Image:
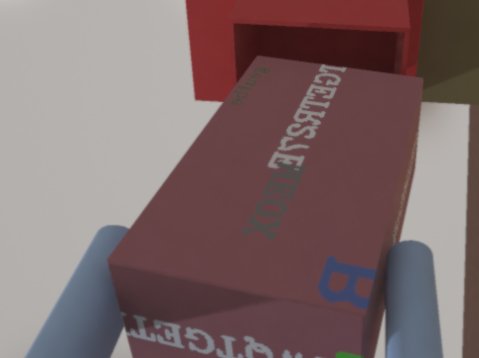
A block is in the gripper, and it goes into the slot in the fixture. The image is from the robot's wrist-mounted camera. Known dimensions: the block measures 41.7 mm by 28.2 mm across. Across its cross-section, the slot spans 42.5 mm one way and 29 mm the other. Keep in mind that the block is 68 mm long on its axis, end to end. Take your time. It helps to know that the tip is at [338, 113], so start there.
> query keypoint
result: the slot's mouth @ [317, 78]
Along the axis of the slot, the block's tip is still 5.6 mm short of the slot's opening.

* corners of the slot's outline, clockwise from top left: [233, 23], [404, 32], [395, 129], [238, 120]
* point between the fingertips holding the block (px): [265, 257]
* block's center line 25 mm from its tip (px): [310, 175]
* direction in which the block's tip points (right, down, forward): [0.23, -0.49, 0.84]
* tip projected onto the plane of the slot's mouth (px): [339, 101]

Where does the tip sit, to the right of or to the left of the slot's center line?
right

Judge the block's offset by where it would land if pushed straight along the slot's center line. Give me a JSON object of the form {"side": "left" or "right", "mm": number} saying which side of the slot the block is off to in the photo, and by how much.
{"side": "right", "mm": 6}

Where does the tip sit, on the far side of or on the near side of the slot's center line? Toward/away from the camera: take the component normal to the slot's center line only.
far side

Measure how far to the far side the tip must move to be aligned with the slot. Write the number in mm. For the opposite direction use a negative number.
-6

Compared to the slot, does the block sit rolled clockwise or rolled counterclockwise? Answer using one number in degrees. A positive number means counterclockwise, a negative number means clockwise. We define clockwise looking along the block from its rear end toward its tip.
+1

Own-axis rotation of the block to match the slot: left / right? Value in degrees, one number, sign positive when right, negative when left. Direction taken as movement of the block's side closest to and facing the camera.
+1

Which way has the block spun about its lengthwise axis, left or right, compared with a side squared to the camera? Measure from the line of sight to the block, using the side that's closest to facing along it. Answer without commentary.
left

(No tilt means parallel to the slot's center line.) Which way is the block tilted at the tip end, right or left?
Right

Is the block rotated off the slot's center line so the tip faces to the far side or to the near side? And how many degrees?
3° to the near side
